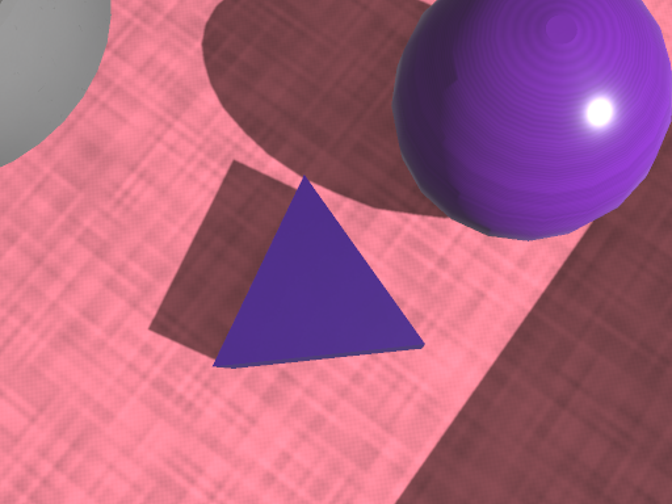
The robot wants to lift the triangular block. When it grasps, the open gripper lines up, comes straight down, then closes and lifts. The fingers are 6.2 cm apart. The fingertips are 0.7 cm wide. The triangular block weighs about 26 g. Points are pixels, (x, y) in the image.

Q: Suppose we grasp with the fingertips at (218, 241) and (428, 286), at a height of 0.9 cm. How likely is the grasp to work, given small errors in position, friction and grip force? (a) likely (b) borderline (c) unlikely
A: b
